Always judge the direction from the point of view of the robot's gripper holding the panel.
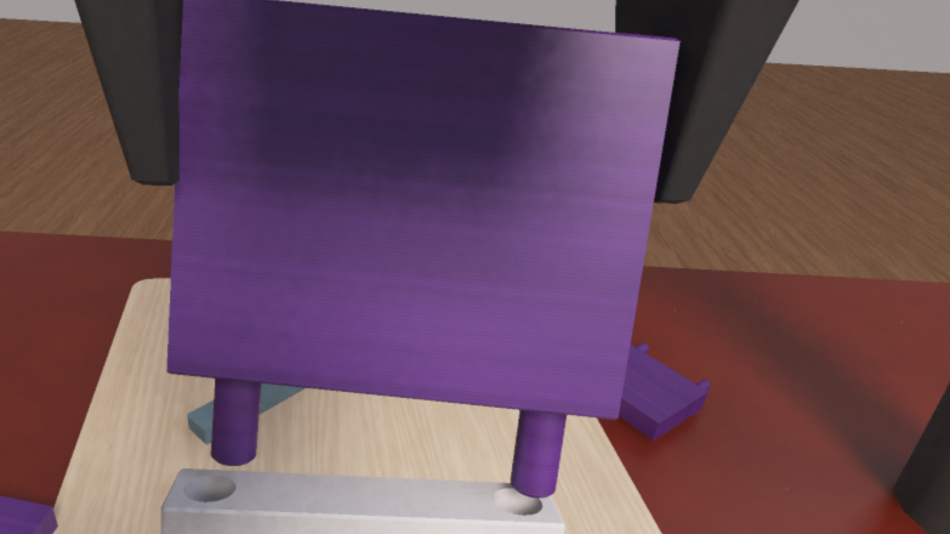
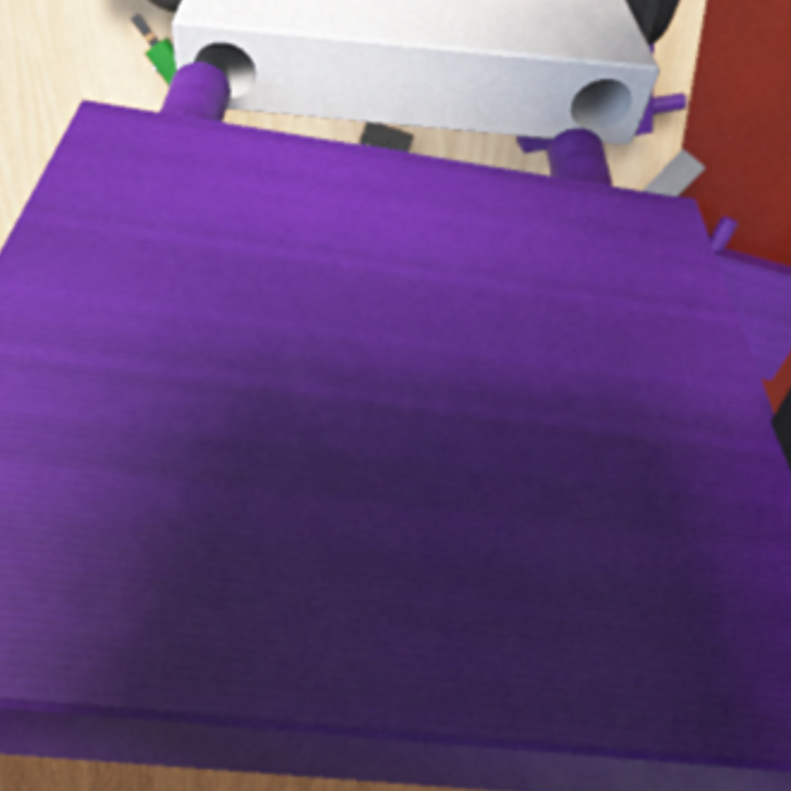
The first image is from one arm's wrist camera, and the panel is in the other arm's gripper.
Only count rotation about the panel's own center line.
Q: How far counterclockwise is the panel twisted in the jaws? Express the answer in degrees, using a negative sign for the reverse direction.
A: -10

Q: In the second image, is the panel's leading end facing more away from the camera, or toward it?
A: Away
